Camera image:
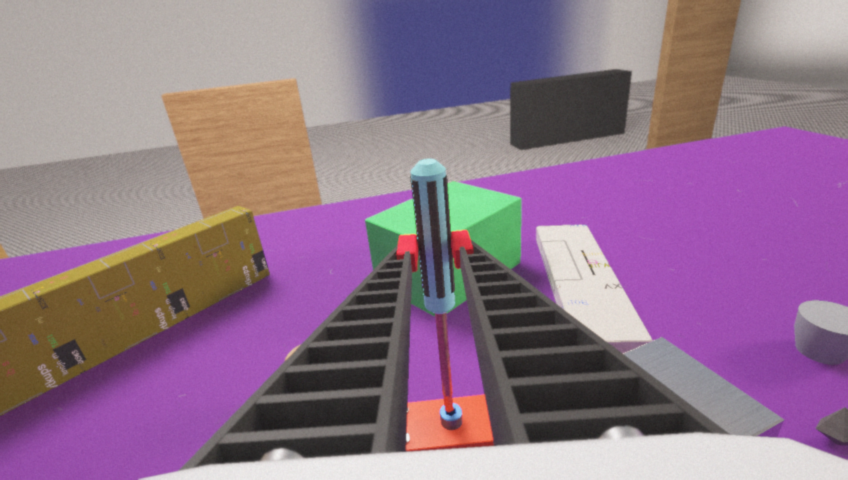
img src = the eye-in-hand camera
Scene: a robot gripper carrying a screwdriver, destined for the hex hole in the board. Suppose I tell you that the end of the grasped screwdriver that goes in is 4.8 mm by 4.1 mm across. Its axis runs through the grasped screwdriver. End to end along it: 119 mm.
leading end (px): [448, 408]
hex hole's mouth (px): [450, 411]
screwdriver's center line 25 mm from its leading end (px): [445, 367]
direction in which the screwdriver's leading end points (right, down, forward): [0.09, 0.89, 0.45]
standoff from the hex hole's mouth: 4 mm
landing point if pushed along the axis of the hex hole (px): [449, 414]
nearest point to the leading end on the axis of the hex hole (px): [450, 405]
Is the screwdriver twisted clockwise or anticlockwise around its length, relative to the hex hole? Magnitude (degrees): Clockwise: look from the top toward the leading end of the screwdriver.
Can't tell exactly from this view: probably between 7° clockwise and 22° anticlockwise. A closer look or another angle would help.
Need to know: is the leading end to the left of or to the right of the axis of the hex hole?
left
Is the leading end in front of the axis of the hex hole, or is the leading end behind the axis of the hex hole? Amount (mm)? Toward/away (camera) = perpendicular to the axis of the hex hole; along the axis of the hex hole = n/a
in front, 2 mm
